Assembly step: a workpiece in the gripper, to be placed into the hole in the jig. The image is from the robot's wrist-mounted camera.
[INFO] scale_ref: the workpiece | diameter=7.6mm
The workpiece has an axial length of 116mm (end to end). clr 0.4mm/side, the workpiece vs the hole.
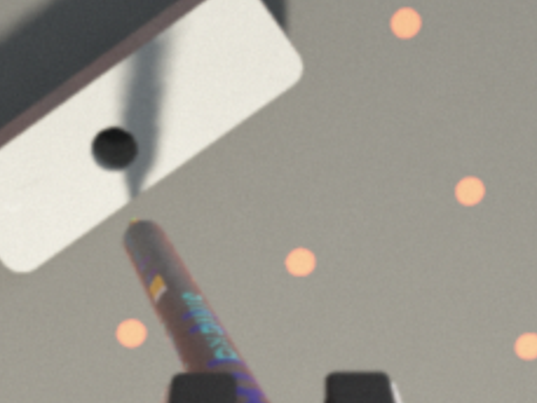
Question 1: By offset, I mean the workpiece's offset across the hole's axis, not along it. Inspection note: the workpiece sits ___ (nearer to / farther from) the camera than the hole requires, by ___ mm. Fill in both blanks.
Farther from, 13 mm

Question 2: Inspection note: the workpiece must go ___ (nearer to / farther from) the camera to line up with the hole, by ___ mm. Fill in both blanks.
Nearer to, 13 mm
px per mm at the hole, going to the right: 5.5
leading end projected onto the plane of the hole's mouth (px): (133, 215)

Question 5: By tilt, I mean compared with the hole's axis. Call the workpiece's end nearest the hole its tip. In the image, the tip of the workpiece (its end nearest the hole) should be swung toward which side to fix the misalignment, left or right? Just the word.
right

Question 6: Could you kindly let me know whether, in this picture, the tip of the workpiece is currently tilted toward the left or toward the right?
The tip is tilted toward the left.
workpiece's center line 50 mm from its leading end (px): (181, 307)
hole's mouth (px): (113, 149)

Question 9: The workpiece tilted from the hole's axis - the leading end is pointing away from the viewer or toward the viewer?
away

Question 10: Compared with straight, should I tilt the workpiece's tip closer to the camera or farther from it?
Closer to the camera.
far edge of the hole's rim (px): (111, 170)

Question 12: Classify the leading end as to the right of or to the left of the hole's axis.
right
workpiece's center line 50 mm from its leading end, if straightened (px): (126, 323)
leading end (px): (132, 219)
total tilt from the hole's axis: 9°
